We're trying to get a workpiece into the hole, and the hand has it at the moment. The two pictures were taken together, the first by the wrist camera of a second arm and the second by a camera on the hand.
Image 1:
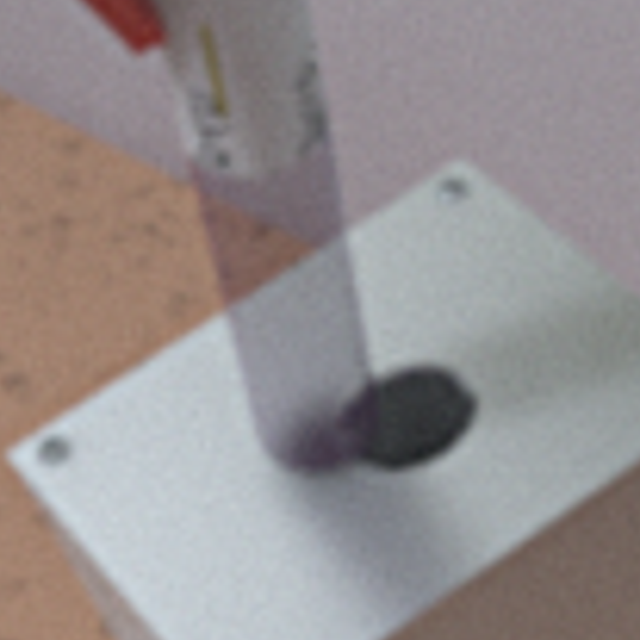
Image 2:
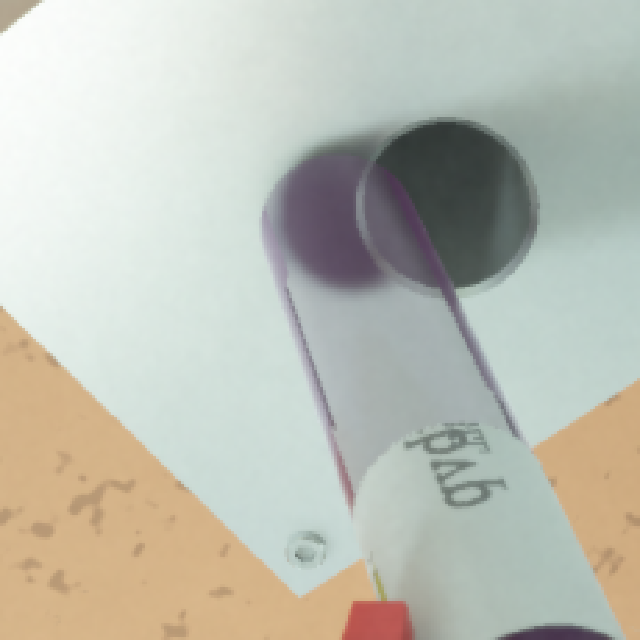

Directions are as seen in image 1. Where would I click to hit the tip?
(319, 431)
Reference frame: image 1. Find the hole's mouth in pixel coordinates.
(406, 417)
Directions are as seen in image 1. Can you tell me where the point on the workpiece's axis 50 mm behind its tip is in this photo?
(260, 147)
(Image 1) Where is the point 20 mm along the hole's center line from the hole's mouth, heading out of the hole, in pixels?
(369, 310)
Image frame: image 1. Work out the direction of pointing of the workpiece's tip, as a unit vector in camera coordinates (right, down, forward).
[0.08, 0.54, 0.84]
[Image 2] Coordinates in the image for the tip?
(338, 228)
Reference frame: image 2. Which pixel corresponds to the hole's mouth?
(448, 211)
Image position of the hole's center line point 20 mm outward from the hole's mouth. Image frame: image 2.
(466, 292)
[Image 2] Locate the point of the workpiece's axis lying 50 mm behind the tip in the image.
(443, 488)
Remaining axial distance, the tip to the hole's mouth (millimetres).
1 mm
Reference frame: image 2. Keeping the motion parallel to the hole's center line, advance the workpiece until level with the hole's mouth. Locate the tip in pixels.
(337, 223)
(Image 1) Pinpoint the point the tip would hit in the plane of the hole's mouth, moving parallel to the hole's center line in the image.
(321, 437)
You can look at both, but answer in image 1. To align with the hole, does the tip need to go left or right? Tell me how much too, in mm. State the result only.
Right, 12 mm
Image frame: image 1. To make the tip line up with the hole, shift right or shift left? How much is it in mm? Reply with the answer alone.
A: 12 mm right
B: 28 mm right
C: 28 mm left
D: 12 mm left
A
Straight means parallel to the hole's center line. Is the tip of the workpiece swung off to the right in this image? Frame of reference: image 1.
No.
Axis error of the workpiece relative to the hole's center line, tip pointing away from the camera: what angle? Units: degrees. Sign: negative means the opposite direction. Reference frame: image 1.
5
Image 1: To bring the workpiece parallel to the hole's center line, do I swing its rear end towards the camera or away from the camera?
Away
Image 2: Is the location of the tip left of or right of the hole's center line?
Left
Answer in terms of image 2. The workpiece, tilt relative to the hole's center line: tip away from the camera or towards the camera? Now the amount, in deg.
Towards, 4 deg
